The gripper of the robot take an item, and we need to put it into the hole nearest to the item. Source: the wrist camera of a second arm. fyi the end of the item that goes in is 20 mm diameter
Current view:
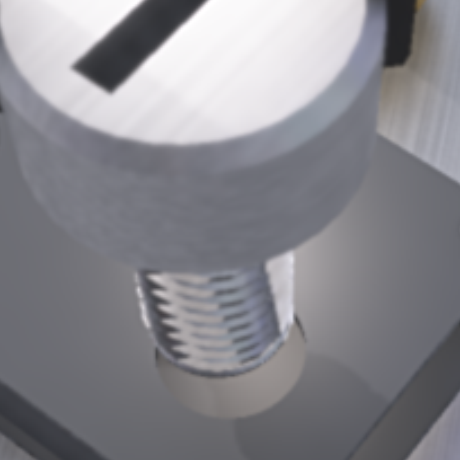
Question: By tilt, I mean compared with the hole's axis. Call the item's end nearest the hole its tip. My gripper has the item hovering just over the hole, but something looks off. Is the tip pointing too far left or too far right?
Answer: Too far left.
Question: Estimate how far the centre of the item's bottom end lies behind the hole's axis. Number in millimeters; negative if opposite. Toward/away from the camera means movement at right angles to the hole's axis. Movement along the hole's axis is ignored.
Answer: 1
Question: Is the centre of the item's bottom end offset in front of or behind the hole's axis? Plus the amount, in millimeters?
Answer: behind, 1 mm
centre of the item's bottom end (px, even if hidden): (219, 315)
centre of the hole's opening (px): (230, 349)
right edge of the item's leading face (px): (285, 305)
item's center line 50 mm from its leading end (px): (193, 79)
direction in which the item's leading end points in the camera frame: [-0.04, 0.43, 0.90]
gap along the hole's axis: 9 mm
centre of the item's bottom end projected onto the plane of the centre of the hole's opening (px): (224, 344)
